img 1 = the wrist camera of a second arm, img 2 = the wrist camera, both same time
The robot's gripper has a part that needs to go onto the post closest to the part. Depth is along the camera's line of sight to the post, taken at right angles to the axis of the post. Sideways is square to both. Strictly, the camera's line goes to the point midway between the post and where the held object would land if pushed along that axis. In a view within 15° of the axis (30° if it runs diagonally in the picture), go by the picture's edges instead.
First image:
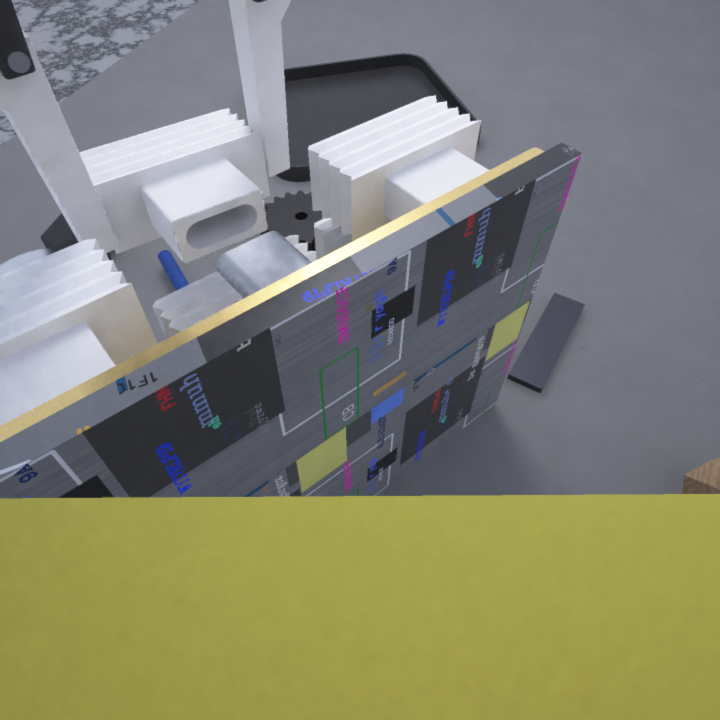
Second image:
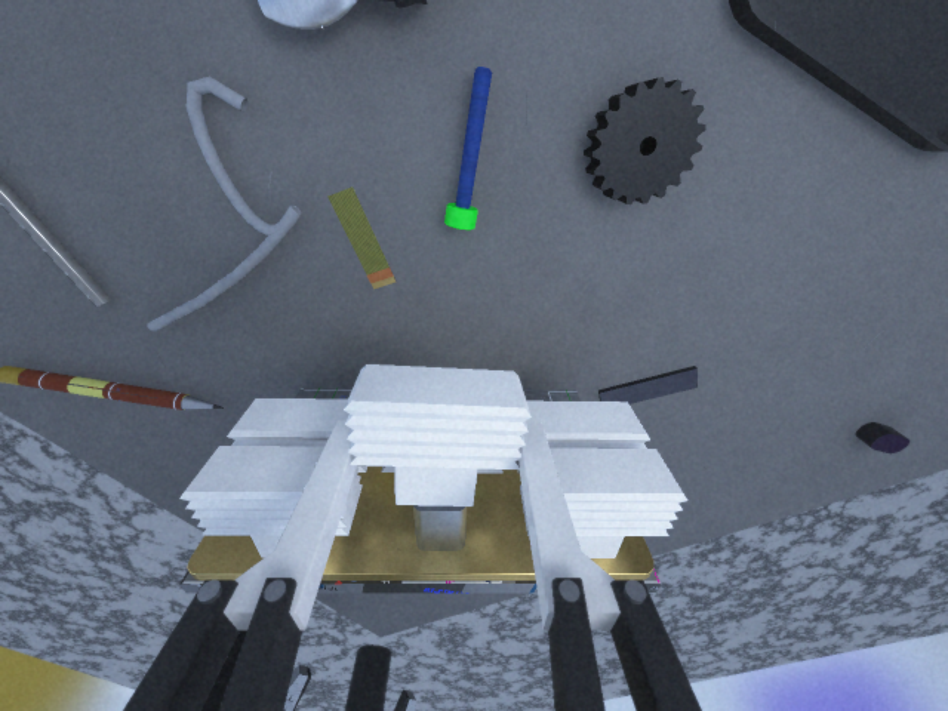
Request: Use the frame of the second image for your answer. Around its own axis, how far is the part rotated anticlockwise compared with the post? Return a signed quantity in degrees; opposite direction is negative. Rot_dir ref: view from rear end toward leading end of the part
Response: 1.3

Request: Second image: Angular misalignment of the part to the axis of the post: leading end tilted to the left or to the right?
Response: Left

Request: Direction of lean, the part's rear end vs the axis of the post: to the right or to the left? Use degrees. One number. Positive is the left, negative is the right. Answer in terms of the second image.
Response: -3.5

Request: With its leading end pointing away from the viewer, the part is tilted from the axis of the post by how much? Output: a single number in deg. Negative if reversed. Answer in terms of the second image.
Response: -3.3

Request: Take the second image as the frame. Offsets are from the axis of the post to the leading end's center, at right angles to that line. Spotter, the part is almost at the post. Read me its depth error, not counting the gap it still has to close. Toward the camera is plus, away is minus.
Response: +3.0 mm

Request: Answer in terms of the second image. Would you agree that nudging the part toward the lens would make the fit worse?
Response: Yes

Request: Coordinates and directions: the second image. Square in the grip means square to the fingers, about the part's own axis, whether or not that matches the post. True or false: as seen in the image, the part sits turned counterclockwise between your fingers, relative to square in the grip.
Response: True
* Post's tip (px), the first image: [249, 252]
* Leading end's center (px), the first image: [222, 226]
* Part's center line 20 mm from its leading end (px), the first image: [195, 198]
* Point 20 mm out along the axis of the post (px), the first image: [215, 220]
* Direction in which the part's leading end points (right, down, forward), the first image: [0.59, 0.59, -0.55]
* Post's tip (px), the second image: [439, 502]
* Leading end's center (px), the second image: [435, 490]
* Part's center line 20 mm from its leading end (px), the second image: [437, 452]
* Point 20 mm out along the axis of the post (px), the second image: [439, 470]
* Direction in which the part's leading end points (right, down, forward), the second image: [-0.08, 0.88, 0.47]
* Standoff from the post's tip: 12.0 mm
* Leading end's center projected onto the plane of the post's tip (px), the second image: [435, 509]
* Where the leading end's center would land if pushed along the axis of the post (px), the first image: [243, 246]
